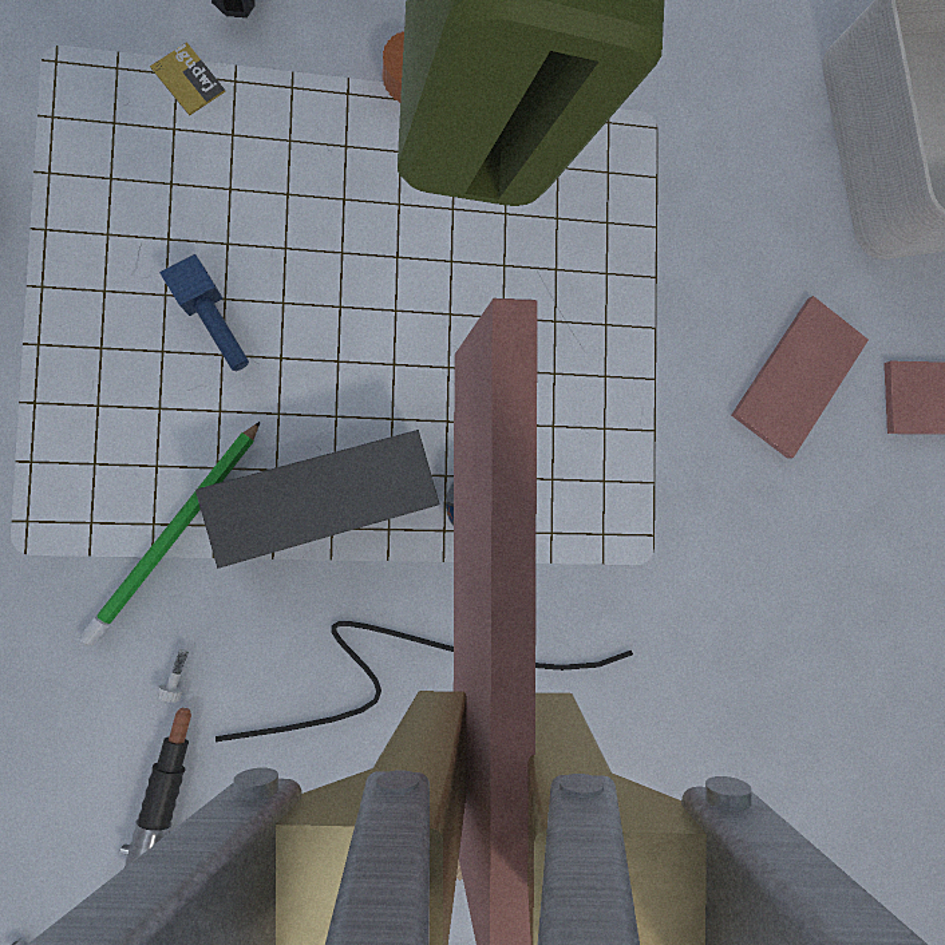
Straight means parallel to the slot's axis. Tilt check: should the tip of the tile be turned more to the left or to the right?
right
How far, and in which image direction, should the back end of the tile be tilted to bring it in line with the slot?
3° to the left
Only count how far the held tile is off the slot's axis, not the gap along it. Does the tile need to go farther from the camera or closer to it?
Farther from the camera, by 1.0 mm.
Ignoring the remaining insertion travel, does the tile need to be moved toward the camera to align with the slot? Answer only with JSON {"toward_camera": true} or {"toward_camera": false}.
{"toward_camera": false}
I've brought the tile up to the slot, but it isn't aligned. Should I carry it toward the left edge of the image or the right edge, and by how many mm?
The right edge, 3.4 mm
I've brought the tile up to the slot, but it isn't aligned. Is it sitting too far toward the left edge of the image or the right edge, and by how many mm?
The left edge, 3.4 mm
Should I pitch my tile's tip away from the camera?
Yes.
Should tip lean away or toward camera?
away
